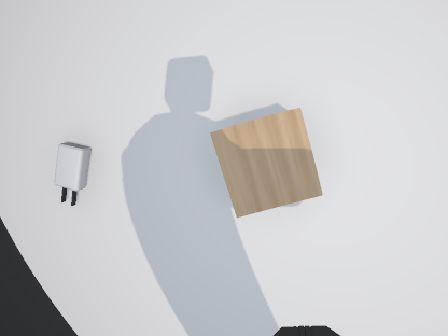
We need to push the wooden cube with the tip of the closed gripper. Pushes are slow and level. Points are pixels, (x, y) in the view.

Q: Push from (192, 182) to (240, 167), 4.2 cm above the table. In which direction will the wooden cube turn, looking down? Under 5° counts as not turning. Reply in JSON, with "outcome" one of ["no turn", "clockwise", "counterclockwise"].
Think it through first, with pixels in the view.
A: In the view, it goes mostly right.
The center of mass is at (267, 159).
The push's line passes through the center of mass.
Pushing right, through the center of mass, slides it with almost no turn.
Answer: {"outcome": "no turn"}
